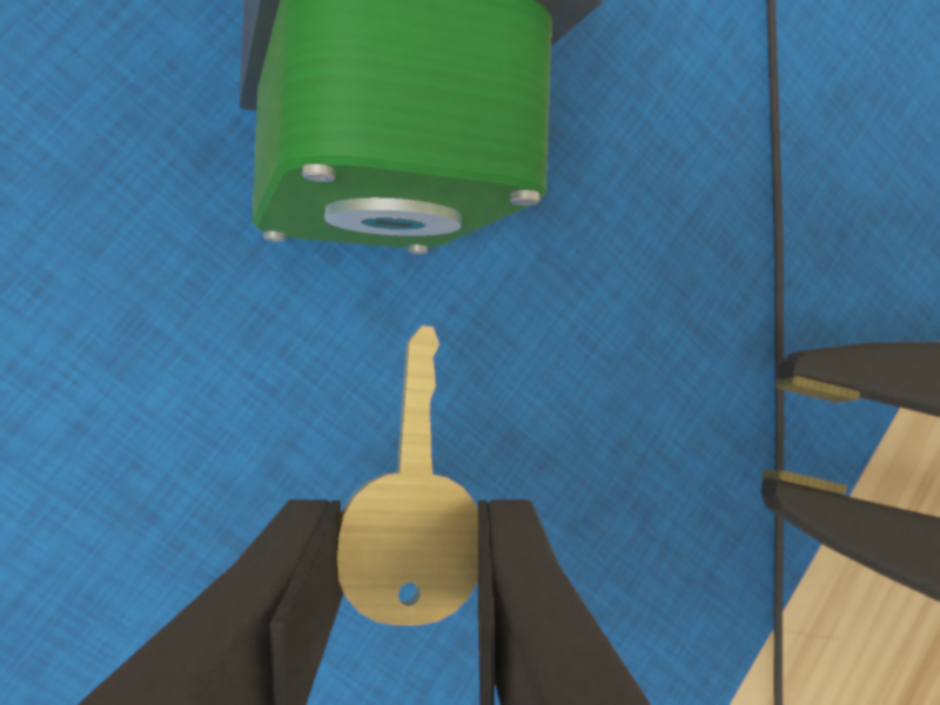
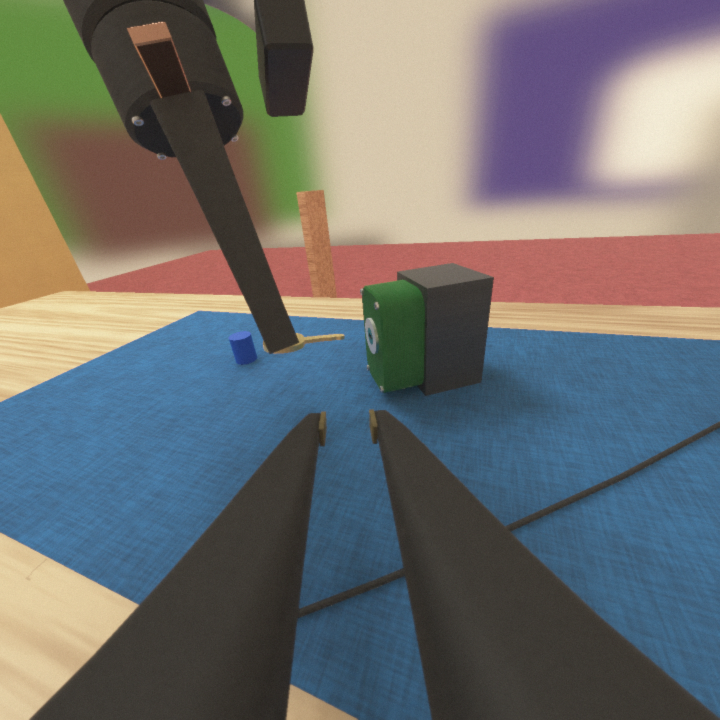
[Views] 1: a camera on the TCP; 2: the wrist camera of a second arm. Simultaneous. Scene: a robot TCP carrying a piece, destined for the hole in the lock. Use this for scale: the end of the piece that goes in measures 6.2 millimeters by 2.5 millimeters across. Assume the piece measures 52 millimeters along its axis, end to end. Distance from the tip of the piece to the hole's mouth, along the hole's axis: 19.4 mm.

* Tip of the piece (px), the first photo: (426, 327)
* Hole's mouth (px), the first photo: (393, 223)
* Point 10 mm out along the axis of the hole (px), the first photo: (391, 276)
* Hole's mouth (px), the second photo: (370, 336)
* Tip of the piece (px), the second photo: (344, 336)
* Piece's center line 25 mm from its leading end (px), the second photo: (306, 340)
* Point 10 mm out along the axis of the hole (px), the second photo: (356, 338)
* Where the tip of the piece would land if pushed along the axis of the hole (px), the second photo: (372, 331)
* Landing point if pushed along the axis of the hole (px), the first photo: (430, 221)
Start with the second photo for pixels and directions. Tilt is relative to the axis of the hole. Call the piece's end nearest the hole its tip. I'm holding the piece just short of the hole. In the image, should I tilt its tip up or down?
Up
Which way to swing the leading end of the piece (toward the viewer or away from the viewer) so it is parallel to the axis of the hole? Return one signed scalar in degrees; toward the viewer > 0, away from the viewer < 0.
-1
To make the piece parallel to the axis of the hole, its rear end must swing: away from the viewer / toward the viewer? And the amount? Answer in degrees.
Toward, 1 degree
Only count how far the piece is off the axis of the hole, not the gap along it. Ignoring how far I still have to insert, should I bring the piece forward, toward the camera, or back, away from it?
I should bring it back.
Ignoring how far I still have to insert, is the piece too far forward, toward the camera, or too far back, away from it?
It's too far forward.
